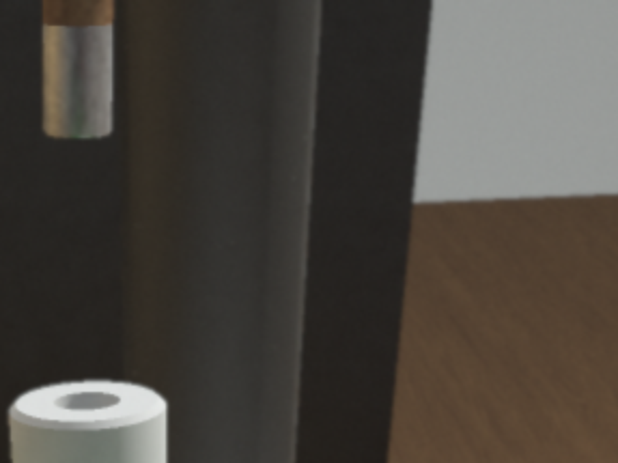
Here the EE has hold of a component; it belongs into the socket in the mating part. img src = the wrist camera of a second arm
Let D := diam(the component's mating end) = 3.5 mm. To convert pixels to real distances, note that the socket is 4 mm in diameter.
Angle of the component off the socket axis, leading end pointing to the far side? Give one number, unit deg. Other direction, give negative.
1
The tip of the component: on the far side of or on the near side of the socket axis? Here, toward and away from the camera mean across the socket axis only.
Near side
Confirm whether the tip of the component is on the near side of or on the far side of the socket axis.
Near side
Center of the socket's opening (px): x=87, y=400
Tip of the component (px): x=77, y=133
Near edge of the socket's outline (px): x=87, y=410
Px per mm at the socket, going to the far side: 4.5
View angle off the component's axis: 83 deg
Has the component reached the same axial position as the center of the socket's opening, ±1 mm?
No
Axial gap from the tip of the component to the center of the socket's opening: 14.8 mm
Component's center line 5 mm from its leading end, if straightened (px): x=73, y=27
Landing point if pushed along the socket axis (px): x=88, y=412
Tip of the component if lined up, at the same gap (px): x=76, y=128
